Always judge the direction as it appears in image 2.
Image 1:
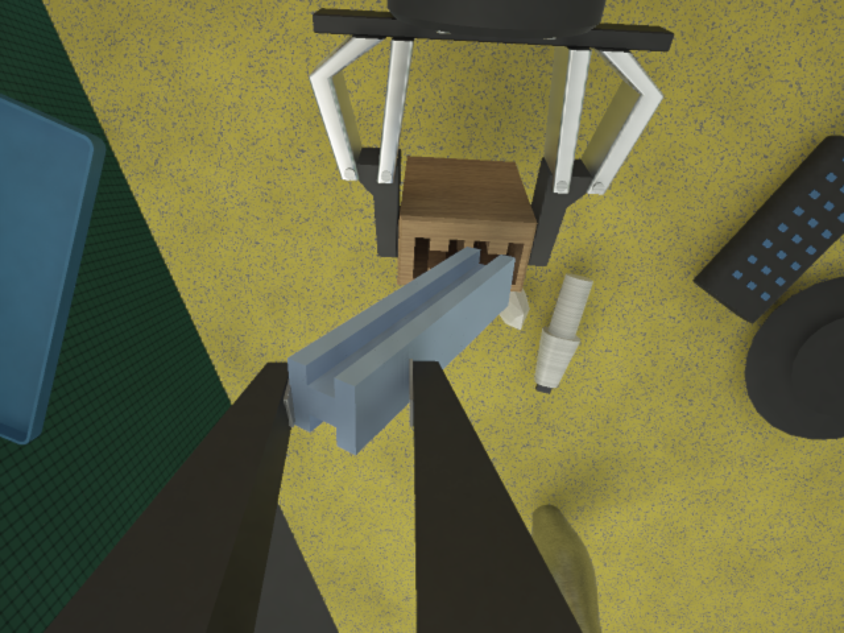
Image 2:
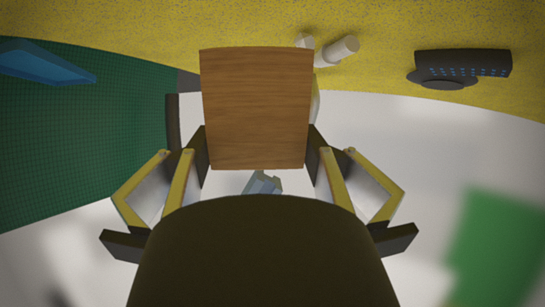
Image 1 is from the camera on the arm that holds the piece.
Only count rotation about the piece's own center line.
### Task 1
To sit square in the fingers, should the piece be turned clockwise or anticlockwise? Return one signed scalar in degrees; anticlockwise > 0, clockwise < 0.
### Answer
-3
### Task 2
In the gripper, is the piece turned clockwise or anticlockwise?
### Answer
Anticlockwise
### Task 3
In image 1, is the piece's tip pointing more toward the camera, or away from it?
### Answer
Away
